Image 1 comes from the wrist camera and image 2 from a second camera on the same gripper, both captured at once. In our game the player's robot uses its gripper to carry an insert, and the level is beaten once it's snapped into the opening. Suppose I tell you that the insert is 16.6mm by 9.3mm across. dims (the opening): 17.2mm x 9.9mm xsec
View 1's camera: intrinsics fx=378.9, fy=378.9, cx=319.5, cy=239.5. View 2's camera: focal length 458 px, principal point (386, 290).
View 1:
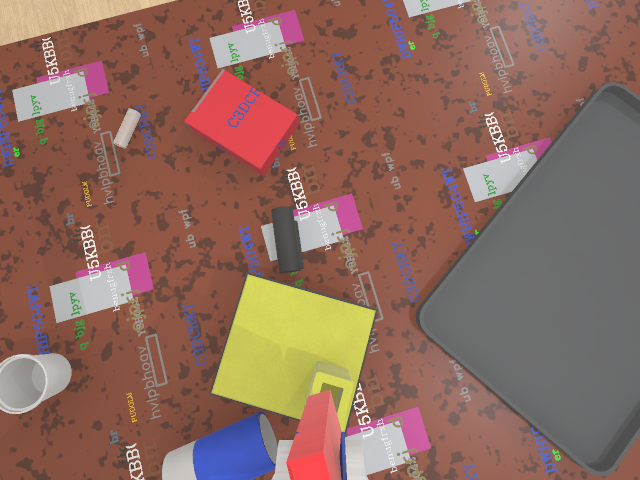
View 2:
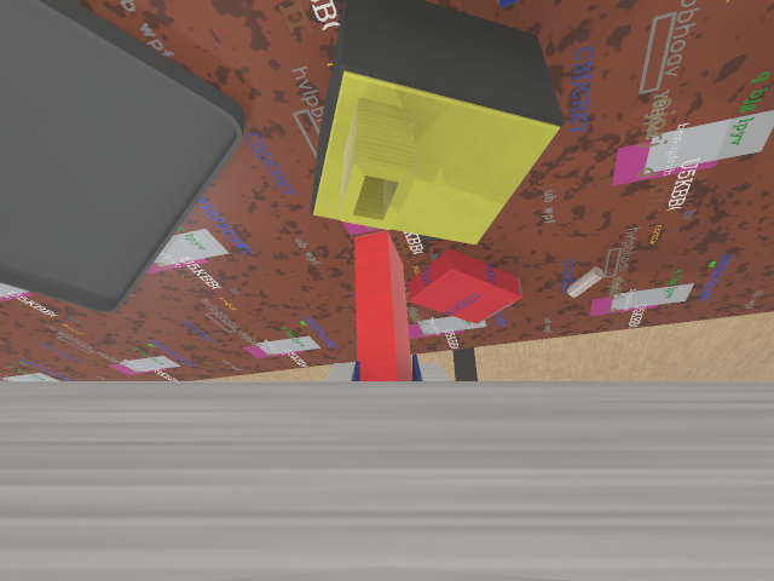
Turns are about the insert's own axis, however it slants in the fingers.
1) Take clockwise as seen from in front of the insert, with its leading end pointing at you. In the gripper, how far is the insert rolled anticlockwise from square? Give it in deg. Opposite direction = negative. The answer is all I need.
-16

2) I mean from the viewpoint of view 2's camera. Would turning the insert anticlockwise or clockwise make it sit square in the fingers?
Clockwise

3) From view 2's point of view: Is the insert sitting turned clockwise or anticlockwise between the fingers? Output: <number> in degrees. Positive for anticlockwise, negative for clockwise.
+16

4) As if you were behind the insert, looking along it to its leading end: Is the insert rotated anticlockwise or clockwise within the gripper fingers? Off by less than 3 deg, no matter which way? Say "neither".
Anticlockwise
